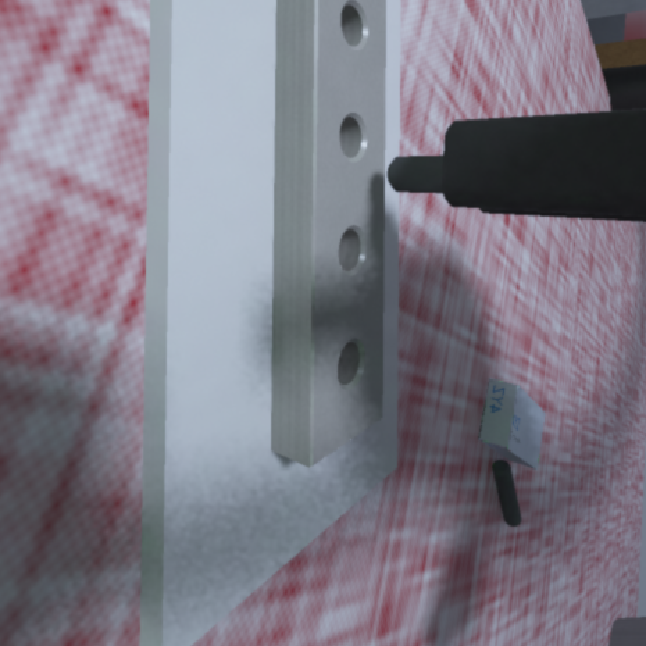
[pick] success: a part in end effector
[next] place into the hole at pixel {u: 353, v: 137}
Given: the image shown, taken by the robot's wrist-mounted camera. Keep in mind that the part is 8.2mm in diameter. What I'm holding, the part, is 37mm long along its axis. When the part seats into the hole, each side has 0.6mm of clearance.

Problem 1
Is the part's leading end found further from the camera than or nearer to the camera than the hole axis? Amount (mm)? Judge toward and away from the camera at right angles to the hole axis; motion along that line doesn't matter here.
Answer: 6.4 mm further
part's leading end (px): [392, 174]
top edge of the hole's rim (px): [353, 116]
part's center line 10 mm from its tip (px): [433, 174]
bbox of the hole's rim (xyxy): [342, 116, 365, 157]
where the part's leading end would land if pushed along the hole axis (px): [369, 174]
